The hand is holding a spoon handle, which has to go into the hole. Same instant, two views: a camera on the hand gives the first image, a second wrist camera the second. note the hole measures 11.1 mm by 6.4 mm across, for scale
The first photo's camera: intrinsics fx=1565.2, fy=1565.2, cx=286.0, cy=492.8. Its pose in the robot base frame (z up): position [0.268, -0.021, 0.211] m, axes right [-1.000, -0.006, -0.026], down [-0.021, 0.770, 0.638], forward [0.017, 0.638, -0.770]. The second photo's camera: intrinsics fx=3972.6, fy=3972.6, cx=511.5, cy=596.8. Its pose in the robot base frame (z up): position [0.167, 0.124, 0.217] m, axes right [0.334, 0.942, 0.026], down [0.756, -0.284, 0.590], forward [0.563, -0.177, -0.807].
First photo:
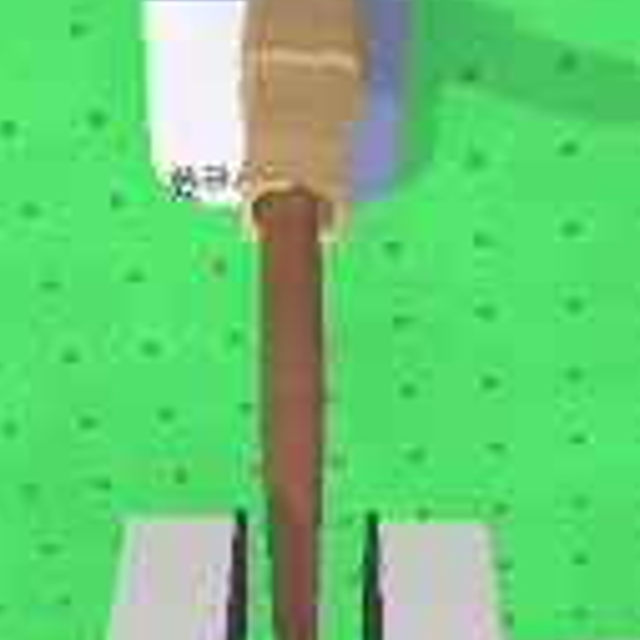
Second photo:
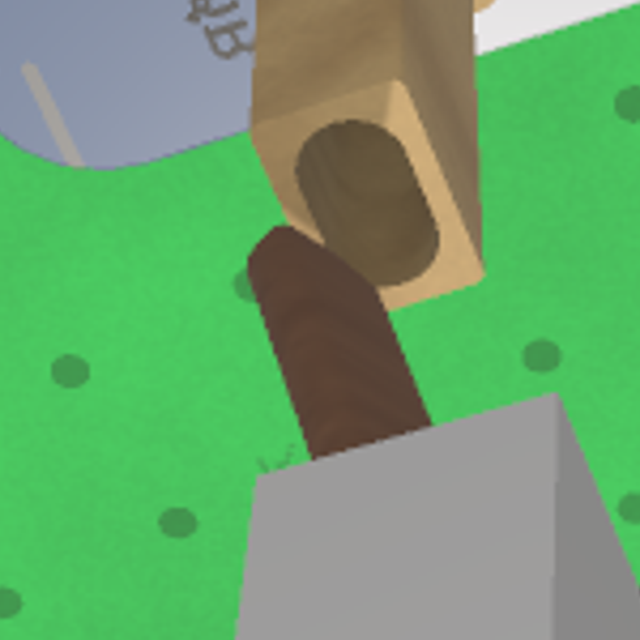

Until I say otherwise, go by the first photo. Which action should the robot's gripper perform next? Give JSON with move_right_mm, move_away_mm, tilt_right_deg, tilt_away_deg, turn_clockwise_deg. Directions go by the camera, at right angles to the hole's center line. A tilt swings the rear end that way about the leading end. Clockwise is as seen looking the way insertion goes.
{"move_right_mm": 0.6, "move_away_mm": 4.0, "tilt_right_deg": -2, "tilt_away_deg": -12, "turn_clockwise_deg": 32}
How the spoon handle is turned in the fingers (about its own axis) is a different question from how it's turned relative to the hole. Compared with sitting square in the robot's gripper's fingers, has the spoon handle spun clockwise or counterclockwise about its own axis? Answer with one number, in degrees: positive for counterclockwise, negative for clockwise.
31.4
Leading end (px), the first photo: (289, 194)
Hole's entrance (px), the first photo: (292, 211)
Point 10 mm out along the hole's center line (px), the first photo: (290, 250)
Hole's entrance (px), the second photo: (367, 205)
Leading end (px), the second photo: (302, 255)
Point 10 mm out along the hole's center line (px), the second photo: (367, 300)
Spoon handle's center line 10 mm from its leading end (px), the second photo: (332, 334)
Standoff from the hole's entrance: 2.5 mm
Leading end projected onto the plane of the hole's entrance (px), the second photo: (303, 232)
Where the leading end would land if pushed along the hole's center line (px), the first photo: (289, 184)
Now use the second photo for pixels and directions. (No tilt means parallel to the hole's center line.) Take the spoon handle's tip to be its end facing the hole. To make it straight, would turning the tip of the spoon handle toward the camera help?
Yes
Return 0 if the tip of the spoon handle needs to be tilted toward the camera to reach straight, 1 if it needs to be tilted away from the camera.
0
